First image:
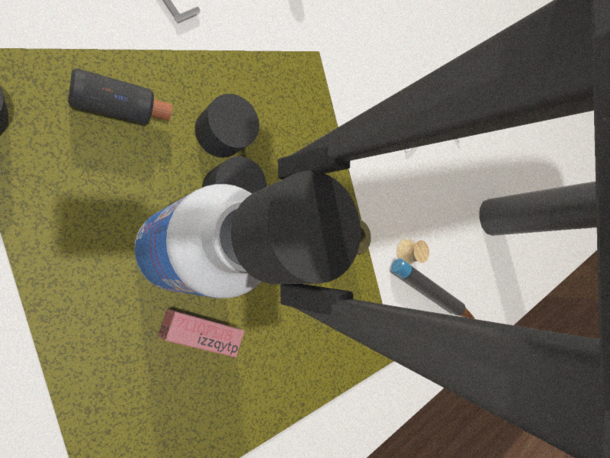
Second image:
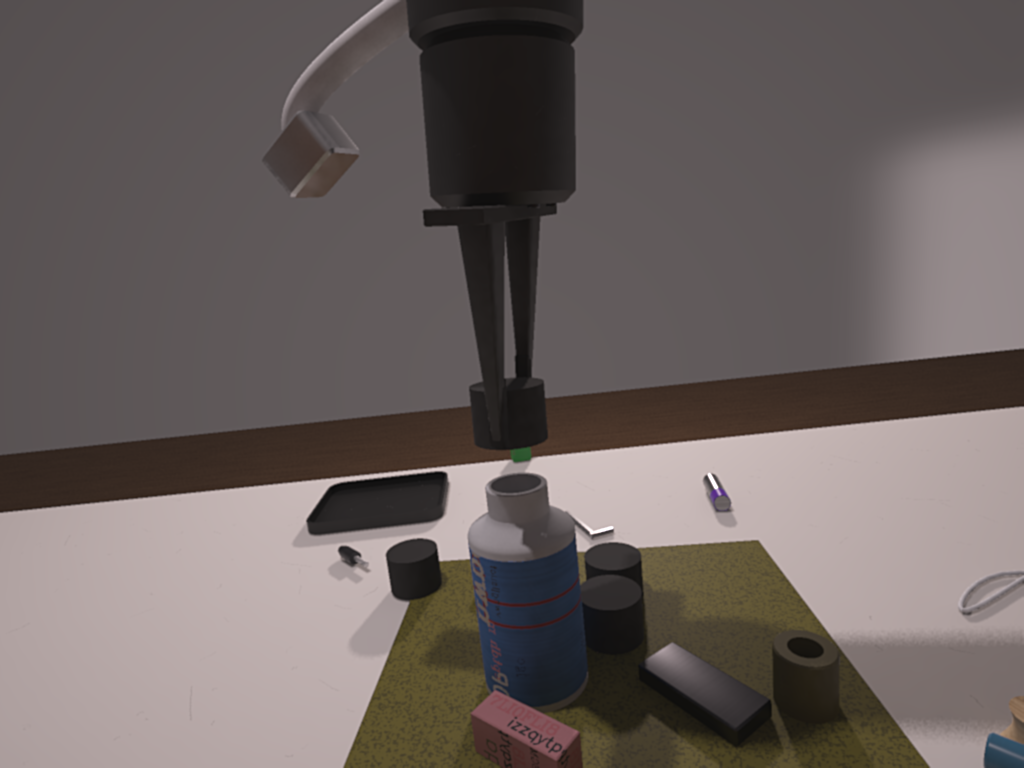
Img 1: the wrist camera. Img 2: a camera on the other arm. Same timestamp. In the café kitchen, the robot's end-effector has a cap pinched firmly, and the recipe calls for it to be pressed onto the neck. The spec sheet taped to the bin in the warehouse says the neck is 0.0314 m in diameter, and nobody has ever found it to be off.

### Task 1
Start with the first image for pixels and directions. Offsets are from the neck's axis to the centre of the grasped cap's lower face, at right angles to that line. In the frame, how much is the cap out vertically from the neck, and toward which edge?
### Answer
2 mm, toward the bottom edge
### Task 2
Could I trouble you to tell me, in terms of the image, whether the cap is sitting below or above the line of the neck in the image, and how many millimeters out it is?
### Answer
Below, 2 mm
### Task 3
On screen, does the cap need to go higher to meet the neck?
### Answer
Yes
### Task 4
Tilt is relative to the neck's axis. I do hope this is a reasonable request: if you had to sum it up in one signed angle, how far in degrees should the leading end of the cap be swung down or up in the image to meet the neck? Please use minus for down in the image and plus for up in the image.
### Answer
+1.9°
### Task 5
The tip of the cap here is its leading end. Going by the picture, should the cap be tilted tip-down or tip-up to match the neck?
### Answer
tip-up
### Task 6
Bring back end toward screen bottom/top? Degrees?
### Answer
Toward screen bottom, 1.9°
